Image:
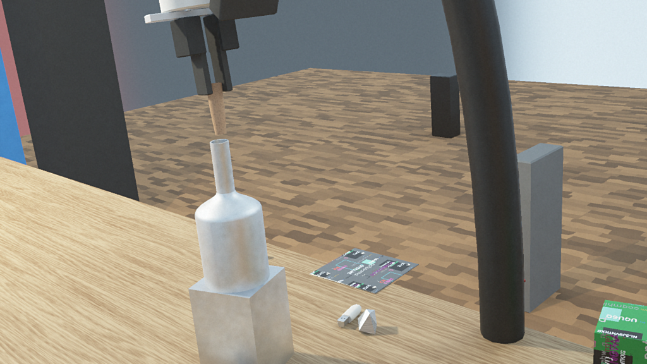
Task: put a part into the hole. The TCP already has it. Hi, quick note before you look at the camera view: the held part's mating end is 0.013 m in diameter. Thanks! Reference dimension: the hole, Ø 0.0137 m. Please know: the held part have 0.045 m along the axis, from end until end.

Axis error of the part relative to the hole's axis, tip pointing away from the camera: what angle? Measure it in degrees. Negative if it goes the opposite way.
-12
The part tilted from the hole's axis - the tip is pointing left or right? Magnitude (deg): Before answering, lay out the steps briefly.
Tip at (221, 134)
30 mm back along its center line: (216, 100)
If it were straight, that would be at (216, 100)
The difference has a component of 0.4 px left
At about 1.16 px/mm, that's 0.4 / 1.16 = 0.3 mm
Its tail end leans asin(0.3 / 30) = 1° that way, so its tip points right
Final answer: 1° right
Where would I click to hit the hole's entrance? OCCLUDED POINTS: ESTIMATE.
(219, 141)
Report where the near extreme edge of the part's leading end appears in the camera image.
(221, 134)
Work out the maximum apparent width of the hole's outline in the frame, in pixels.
16
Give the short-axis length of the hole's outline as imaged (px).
4
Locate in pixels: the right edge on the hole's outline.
(227, 140)
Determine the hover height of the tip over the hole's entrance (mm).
4.3
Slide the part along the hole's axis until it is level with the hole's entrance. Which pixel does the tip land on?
(221, 139)
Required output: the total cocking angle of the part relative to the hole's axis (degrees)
12
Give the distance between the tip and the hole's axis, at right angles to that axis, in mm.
8.1
